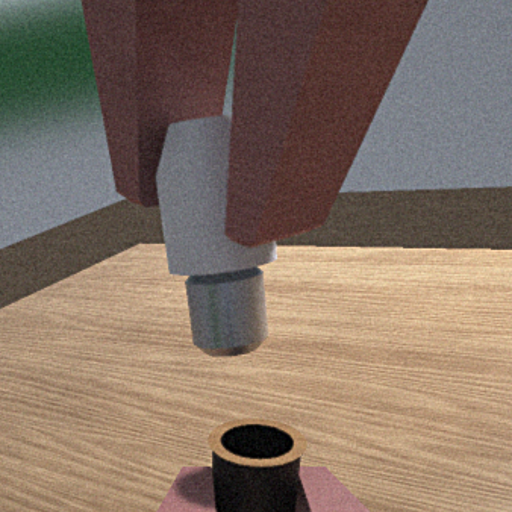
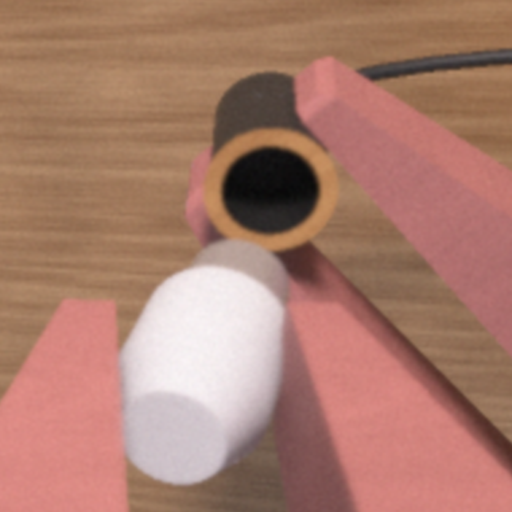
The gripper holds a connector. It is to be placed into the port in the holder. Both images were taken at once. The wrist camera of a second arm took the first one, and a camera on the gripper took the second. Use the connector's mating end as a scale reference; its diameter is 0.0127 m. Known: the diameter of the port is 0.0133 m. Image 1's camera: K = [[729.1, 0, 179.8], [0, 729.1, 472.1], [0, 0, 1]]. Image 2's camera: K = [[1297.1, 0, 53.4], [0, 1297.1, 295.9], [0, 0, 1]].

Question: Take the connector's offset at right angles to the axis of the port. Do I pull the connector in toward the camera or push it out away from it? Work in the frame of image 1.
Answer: Push it out away from the camera, 1 mm.
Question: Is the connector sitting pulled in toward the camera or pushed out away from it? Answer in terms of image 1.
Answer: Pulled in toward the camera, 1 mm.
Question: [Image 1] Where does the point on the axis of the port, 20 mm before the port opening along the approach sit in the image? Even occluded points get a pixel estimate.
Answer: x=263, y=336
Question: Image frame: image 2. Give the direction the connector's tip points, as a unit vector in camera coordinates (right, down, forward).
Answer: [0.32, -0.47, 0.82]
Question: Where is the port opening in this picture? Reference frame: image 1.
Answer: x=257, y=441
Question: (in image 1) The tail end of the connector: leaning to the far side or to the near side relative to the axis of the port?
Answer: far side
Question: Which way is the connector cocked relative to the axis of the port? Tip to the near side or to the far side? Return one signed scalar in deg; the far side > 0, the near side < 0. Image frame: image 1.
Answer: -7
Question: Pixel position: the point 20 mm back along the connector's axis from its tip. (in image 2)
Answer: x=205, y=361
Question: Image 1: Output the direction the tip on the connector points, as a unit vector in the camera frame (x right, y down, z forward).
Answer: [0.13, 0.91, 0.39]
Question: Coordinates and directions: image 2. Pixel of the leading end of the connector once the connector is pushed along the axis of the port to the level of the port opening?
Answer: x=242, y=216
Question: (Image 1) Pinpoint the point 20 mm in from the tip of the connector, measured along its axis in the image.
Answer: x=218, y=225
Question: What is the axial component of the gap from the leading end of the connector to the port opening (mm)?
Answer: 18
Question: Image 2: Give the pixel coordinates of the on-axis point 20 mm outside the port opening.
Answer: x=272, y=261
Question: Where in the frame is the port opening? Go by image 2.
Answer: x=270, y=191
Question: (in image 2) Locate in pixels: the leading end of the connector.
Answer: x=241, y=279
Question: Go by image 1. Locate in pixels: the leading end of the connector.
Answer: x=231, y=349
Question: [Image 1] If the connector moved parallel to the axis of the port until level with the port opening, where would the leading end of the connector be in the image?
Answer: x=228, y=442
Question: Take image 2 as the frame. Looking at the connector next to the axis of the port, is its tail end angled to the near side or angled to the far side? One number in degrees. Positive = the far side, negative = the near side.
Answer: -1
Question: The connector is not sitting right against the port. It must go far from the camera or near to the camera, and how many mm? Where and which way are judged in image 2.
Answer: Near to the camera, by 4 mm.
